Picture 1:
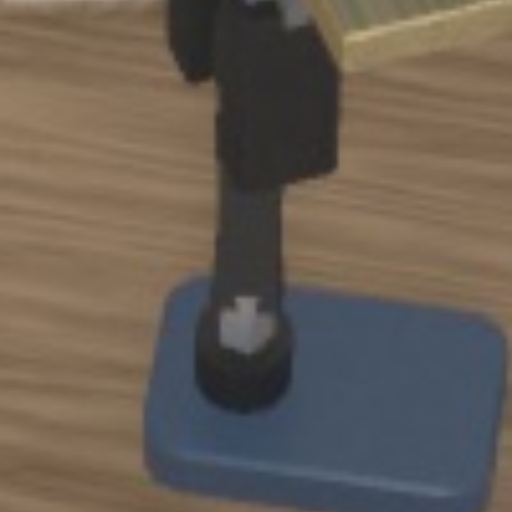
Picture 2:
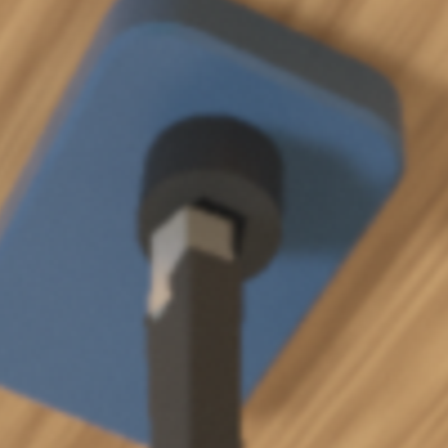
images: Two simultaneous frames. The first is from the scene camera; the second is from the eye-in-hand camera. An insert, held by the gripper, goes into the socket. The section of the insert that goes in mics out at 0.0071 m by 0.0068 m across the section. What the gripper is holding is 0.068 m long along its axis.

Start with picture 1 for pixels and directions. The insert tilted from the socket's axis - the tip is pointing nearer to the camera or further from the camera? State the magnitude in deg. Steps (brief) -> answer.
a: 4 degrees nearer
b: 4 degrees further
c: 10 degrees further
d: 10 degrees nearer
Tip at [245, 334]
20 mm back along its center line: [248, 234]
If it were straight, that would be at [247, 242]
The difference has a component of 7.9 px further from the camera
At about 6.19 px/mm, that's 7.9 / 6.19 = 1.3 mm
Its rear end leans asin(1.3 / 20) = 4° that way, so its tip points nearer to the camera
=> a

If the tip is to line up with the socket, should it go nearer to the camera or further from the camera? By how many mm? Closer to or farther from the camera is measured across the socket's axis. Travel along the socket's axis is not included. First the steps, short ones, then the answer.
Picture 1: tip at [245, 334], socket at [244, 333]
Picture 2: tip at [194, 237], socket at [209, 231]
Let g be the gap along the axis, d the offset away from picture 1's camera, and s the offset to the right in picture 1
s ≈ 0.1 mm
In picture 1 it looks -0.2 mm out along the axis: 0.59 g + 0.81 d = -0.2
In picture 2 it looks -1.3 mm across the axis (right is positive): 0.96 d - 0.27 s = -1.3
Solving: g = 1.5 mm, d = -1.3 mm
=> 1.3 mm further
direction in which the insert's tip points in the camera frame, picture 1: [0.02, 0.75, 0.66]
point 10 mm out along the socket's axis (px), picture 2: [203, 300]
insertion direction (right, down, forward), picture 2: [0.05, -0.69, 0.72]
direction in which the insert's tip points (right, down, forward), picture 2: [0.00, -0.71, 0.71]
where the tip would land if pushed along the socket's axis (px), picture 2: [195, 227]
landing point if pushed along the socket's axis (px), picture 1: [244, 341]
